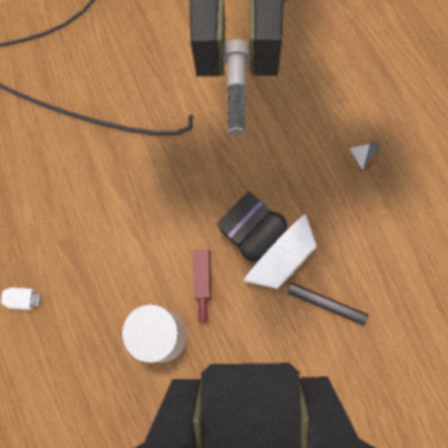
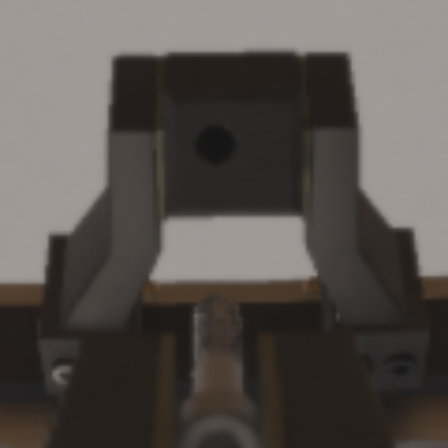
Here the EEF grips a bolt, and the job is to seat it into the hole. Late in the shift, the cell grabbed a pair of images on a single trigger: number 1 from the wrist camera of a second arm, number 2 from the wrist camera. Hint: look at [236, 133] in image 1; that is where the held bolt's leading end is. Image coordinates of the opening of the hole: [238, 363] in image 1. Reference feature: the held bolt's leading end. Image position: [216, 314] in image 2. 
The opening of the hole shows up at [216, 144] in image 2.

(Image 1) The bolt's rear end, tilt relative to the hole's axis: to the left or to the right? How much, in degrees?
0 deg
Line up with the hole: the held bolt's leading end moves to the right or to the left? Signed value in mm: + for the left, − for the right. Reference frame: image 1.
-0.3
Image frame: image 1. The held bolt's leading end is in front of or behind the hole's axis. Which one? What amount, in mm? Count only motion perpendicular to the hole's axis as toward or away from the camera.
In front, 0.2 mm
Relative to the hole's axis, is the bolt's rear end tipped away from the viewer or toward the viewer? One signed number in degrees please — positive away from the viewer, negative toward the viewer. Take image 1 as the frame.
0
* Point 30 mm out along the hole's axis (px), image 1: [237, 241]
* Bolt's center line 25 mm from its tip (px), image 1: [236, 56]
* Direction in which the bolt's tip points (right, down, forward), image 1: [0.02, 0.98, -0.17]
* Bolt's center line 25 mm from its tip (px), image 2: [218, 428]
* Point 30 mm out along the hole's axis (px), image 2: [217, 215]
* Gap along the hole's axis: 59.7 mm
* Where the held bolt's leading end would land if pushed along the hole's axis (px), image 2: [214, 146]
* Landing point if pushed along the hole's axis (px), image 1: [237, 363]
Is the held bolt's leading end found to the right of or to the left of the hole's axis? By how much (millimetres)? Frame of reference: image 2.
Left, 0.3 mm
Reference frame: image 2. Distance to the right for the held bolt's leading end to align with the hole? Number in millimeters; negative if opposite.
0.3
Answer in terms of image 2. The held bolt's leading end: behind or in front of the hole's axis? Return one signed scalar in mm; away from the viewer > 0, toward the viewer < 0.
0.2
